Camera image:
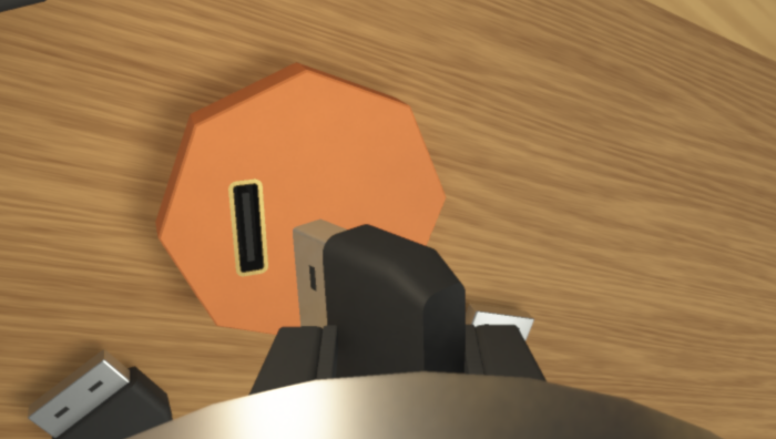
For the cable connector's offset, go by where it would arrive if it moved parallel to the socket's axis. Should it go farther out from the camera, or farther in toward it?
Farther out from the camera, 20 mm.
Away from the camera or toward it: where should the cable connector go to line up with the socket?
Away from it
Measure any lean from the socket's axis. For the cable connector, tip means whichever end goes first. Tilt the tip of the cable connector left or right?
Right
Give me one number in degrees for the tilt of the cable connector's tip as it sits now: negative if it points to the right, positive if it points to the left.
+21°
